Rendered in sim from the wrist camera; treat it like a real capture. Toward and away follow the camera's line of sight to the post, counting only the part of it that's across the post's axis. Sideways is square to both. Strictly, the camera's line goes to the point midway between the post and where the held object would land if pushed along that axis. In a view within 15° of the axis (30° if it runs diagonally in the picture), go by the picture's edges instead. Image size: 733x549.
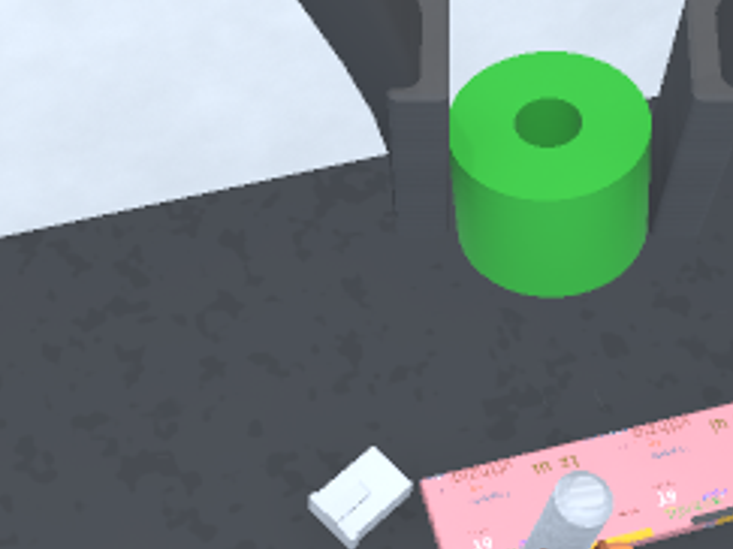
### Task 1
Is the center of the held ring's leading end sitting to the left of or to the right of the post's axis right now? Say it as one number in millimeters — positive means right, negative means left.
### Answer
-17.6
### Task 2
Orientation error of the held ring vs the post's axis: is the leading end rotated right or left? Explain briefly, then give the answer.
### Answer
Leading end at [551, 222]
10 mm back along its center line: [549, 169]
If it were straight, that would be at [570, 174]
The difference has a component of 21.0 px left
At about 8.29 px/mm, that's 21.0 / 8.29 = 2.5 mm
Its rear end leans asin(2.5 / 10) = 14° that way, so its leading end points right
Answer: Right
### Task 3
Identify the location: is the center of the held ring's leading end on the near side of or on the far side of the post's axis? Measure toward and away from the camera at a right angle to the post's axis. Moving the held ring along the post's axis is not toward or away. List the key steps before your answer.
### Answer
Leading end at [551, 222], post at [587, 492]
Gap along the axis ≈ 6.2 mm
Pushed straight on, it lands at [540, 249]
Its miss has a component of 198.3 px to the far side
Scale that way ≈ 6.84 px/mm
Offset = 198.3 / 6.84 = 29.0 mm
Answer: Far side
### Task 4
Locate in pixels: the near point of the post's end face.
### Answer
[581, 507]
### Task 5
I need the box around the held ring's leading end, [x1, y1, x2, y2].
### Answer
[457, 152, 646, 297]
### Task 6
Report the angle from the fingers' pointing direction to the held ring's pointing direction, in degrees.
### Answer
17
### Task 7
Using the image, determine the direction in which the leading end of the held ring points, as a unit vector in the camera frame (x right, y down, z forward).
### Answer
[0.08, 0.66, 0.75]
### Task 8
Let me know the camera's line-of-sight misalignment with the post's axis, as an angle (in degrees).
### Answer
30
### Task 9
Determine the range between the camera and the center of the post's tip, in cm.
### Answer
18.0 cm
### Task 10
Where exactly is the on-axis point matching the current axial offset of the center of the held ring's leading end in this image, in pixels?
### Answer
[601, 468]
